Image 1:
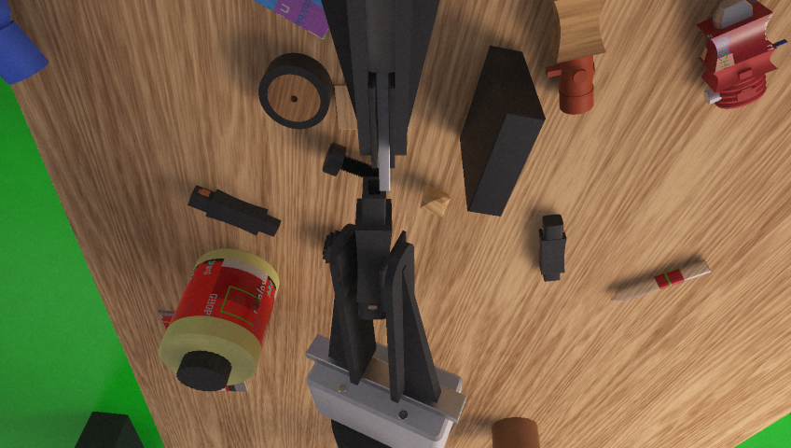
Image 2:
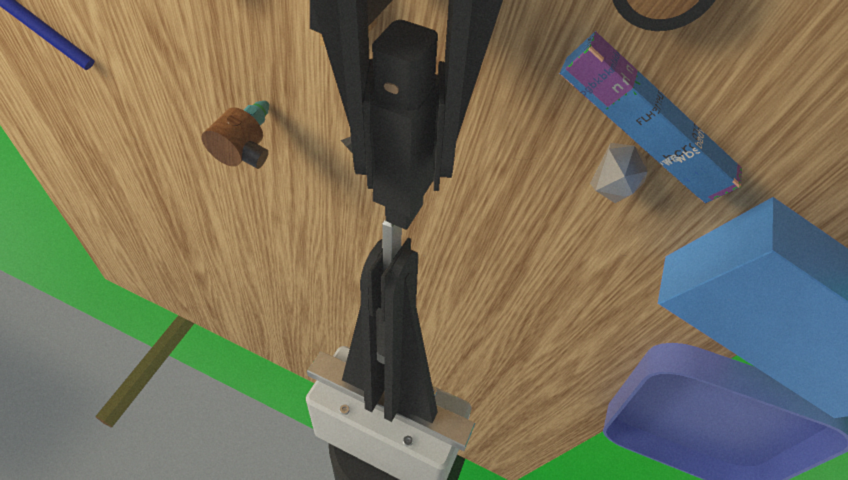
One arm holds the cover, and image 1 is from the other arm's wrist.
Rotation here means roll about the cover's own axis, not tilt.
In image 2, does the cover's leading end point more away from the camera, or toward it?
away
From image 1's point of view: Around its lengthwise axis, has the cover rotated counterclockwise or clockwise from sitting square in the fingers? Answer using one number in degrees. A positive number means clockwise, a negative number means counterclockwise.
-26
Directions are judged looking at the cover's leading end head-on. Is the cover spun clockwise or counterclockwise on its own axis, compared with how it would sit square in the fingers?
counterclockwise
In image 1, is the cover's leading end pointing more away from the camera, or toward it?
toward
